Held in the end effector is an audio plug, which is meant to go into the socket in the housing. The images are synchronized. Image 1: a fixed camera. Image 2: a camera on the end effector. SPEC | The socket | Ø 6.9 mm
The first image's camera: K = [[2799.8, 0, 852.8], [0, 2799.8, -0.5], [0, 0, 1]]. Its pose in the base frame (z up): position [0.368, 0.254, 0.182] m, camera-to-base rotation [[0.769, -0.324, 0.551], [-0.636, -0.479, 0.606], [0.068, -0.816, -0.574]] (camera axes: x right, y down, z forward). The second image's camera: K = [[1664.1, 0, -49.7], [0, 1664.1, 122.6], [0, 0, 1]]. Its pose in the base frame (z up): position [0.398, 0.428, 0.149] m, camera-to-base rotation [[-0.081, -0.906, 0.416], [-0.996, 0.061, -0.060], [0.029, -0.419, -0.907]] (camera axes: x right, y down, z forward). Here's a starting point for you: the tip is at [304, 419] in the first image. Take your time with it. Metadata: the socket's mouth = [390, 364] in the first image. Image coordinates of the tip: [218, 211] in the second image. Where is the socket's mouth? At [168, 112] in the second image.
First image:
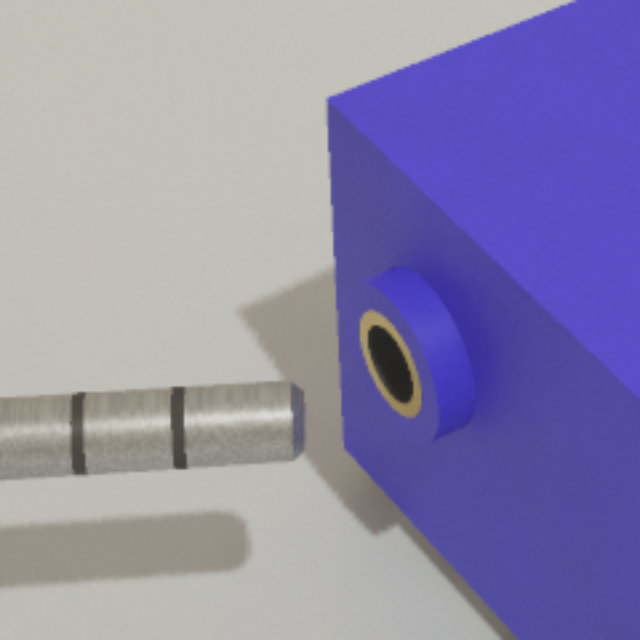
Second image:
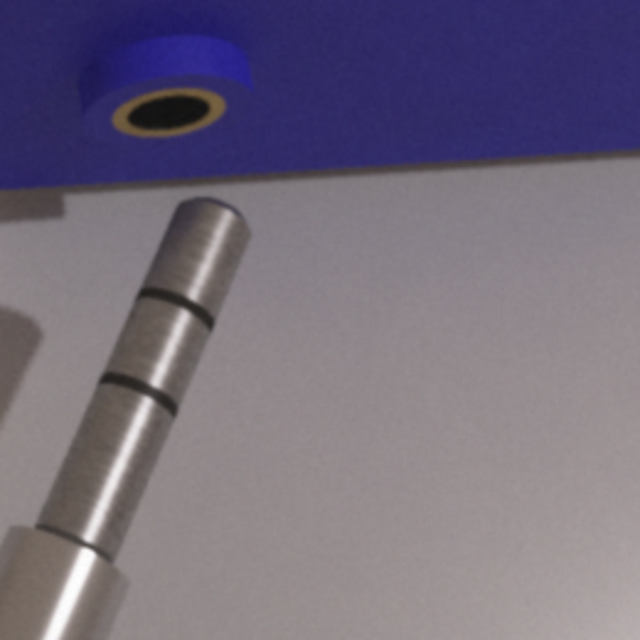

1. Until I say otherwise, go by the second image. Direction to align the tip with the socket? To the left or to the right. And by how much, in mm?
2.7 mm left
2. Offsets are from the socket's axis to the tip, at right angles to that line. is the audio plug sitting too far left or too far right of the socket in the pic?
too far right
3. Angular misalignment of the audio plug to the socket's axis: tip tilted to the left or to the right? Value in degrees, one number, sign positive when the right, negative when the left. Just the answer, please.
29
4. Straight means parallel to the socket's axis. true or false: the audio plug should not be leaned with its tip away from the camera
true
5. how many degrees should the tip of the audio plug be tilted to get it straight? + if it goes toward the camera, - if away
+8°
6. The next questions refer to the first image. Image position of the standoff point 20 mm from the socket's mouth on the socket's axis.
[167, 466]
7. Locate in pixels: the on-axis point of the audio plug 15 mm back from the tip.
[107, 432]
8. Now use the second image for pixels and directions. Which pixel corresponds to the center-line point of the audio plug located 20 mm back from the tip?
[121, 434]
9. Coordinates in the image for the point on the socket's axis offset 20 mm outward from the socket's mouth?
[203, 345]
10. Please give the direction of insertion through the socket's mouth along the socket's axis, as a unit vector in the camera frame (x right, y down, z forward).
[-0.08, -0.91, 0.42]
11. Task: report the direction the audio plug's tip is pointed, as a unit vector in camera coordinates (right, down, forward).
[0.43, -0.81, 0.40]
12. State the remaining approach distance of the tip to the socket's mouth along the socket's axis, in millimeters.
9.4 mm
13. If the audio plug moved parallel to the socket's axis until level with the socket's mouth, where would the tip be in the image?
[201, 105]
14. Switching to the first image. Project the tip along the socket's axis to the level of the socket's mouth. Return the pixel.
[407, 372]
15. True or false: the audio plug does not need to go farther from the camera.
False
